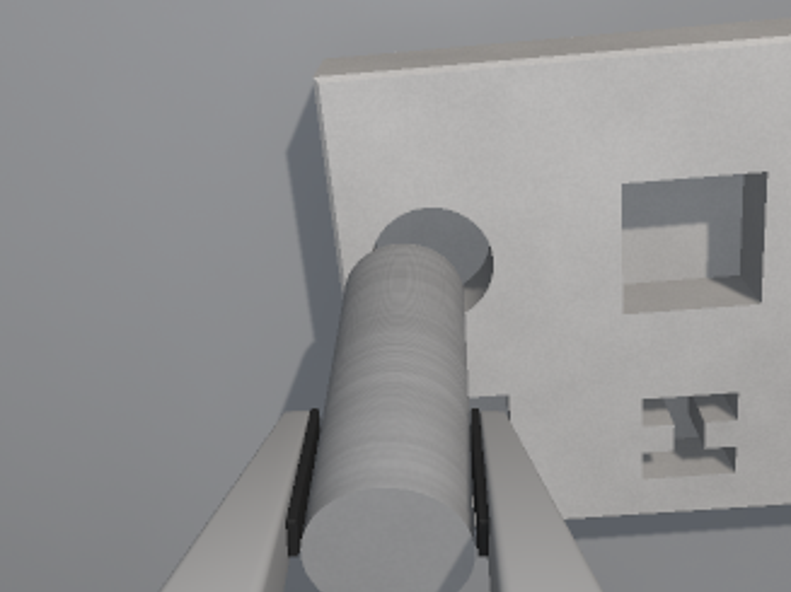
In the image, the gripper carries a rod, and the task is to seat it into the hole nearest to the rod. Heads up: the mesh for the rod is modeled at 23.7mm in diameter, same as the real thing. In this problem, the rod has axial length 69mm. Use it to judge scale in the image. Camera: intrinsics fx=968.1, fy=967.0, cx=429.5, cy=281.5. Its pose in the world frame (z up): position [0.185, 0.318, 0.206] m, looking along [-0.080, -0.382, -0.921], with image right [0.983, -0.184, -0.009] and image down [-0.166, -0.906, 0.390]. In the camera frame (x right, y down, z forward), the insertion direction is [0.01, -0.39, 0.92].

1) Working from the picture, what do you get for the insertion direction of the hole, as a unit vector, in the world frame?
[0.00, 0.00, -1.00]
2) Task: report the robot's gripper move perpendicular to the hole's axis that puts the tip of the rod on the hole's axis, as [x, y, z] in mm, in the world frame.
[5.8, 1.5, 0.0]
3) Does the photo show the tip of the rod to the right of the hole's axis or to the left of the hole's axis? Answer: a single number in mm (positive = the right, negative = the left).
-5.3
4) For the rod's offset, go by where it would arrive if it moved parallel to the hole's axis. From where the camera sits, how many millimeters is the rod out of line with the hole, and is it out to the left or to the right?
5.3 mm, to the left
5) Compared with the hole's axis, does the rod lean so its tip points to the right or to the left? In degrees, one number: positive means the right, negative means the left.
-0.3
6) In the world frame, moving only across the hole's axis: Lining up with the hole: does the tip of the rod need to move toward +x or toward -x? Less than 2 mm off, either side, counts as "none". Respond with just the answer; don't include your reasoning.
+x
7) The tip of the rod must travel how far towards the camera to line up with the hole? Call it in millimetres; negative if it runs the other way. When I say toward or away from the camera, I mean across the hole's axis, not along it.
+2.8
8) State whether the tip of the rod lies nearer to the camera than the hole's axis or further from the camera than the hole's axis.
further
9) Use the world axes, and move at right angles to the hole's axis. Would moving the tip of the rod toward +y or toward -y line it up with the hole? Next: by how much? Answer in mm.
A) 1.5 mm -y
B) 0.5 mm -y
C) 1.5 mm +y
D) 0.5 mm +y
C
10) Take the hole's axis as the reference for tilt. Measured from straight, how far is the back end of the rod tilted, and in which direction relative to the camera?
6.4°, away from the camera
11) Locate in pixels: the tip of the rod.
(404, 296)
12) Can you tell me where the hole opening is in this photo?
(432, 265)
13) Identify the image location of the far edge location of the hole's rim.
(428, 321)
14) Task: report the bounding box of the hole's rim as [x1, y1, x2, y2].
[370, 207, 493, 321]
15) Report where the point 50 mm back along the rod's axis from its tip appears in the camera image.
(393, 461)
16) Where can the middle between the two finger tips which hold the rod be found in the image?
(395, 424)
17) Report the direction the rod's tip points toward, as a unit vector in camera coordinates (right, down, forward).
[0.01, -0.49, 0.87]
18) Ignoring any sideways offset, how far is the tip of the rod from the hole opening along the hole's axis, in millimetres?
9.9 mm
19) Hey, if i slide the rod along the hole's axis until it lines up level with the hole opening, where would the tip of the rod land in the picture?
(406, 277)
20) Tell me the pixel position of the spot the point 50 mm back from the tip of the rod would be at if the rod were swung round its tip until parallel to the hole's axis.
(393, 431)
